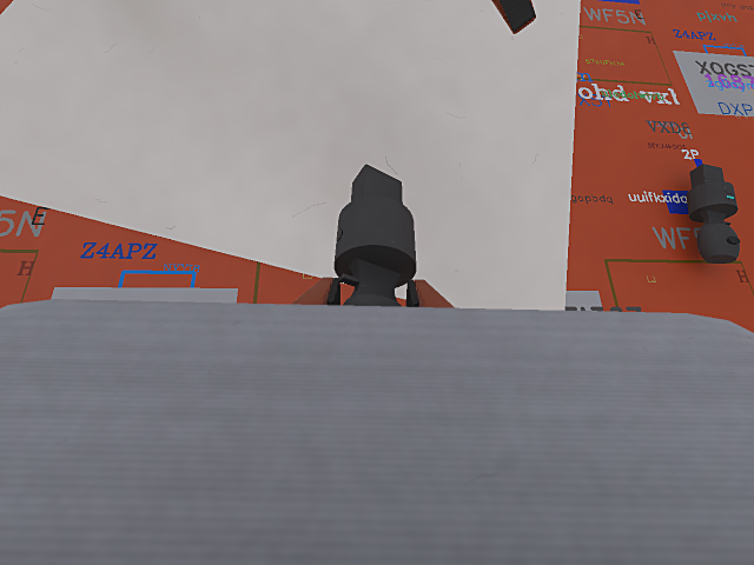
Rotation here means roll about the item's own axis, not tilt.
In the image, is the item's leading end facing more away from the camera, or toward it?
Away

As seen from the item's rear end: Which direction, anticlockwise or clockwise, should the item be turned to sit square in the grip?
Anticlockwise

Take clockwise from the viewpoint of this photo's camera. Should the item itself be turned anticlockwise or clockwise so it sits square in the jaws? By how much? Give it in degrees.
Anticlockwise, 30°
